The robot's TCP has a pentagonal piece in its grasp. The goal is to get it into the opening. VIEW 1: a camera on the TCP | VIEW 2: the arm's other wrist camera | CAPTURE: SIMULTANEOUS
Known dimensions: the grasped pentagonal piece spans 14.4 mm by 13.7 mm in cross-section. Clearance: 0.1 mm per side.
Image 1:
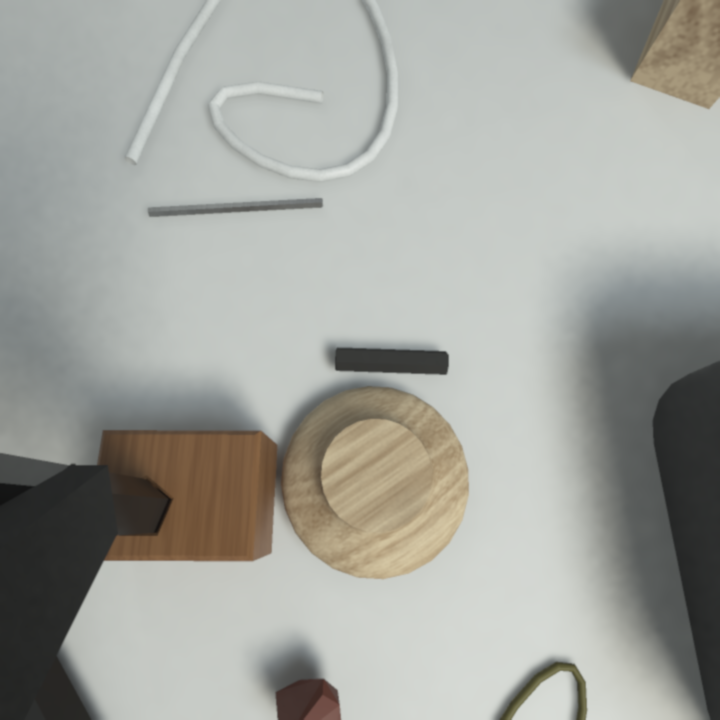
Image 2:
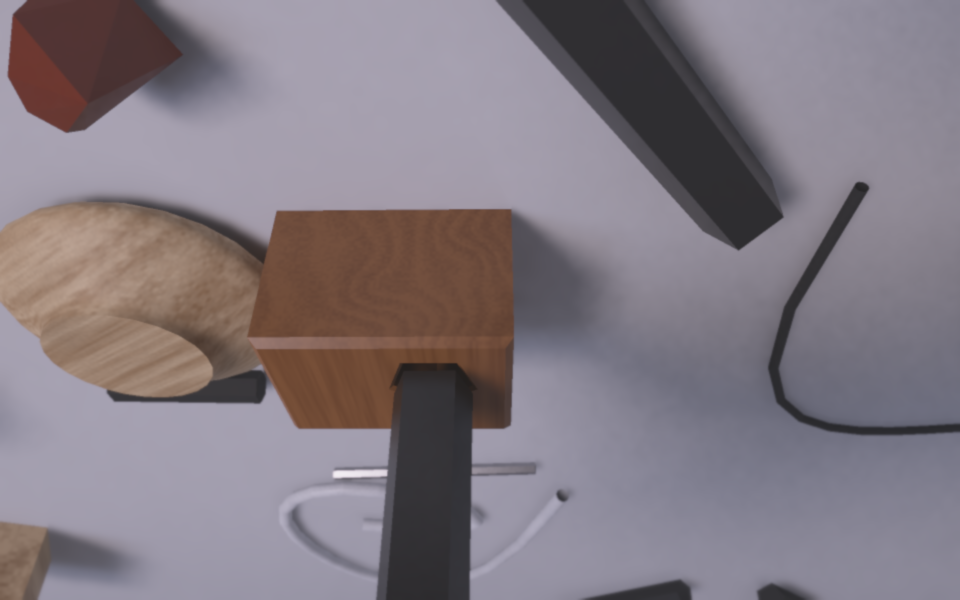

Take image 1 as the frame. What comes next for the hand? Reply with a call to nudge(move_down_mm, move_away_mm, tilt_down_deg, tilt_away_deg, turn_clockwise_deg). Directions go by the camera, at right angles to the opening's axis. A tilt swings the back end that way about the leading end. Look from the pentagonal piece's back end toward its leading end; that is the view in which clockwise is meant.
nudge(0.0, -0.1, 0, 0, 0)
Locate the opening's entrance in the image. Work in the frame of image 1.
(141, 508)
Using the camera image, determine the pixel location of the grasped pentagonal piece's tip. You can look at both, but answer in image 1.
(139, 508)
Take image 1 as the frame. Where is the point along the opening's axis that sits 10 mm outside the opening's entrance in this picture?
(124, 507)
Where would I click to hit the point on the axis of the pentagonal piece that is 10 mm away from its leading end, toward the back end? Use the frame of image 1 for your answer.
(122, 507)
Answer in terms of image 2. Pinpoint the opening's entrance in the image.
(432, 382)
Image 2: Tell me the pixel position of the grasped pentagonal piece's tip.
(432, 387)
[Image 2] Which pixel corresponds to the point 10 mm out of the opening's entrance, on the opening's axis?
(429, 433)
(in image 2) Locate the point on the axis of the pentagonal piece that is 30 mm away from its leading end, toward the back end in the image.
(423, 559)
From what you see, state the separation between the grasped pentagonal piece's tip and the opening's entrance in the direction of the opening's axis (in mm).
1.1 mm
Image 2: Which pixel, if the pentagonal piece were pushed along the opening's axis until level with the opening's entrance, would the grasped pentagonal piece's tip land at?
(432, 382)
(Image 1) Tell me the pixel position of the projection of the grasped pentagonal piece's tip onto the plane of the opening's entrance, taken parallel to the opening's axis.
(141, 508)
